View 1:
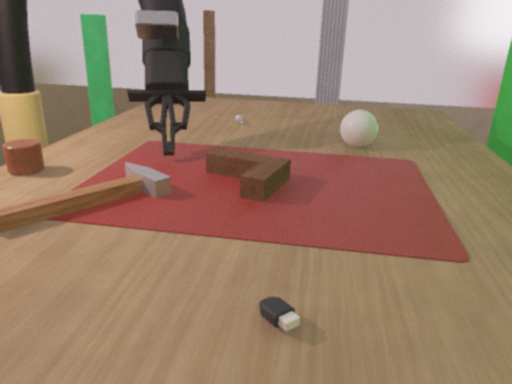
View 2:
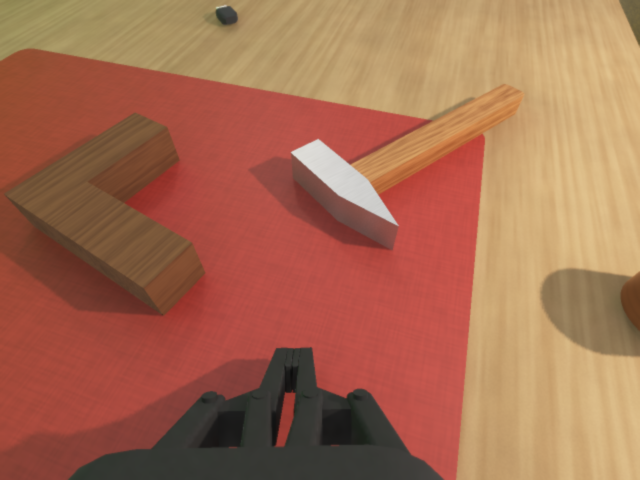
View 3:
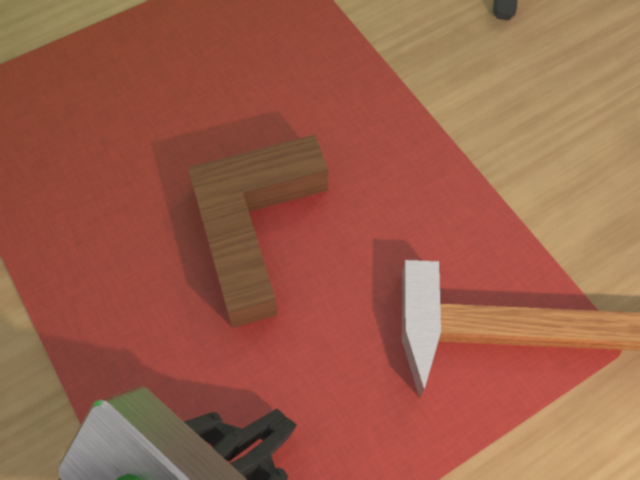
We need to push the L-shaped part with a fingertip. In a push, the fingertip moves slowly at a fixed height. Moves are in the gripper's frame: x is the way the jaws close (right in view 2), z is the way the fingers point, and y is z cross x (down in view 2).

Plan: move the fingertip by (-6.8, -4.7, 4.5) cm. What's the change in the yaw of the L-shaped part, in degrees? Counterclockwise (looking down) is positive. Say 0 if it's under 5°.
0

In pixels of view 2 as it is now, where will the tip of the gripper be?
(168, 240)

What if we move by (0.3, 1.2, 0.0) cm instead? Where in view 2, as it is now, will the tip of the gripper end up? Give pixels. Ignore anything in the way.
(302, 387)

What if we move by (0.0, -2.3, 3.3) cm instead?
(297, 289)

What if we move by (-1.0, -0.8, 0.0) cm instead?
(270, 341)
